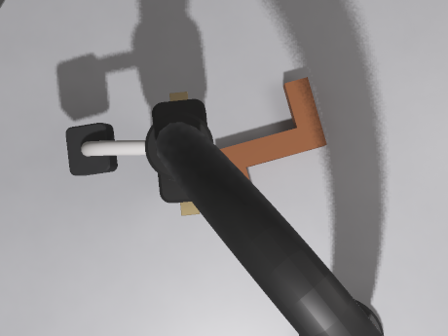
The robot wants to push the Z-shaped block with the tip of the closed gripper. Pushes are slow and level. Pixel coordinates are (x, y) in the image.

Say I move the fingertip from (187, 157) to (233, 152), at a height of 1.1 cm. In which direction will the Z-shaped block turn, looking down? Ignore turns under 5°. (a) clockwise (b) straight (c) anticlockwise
b
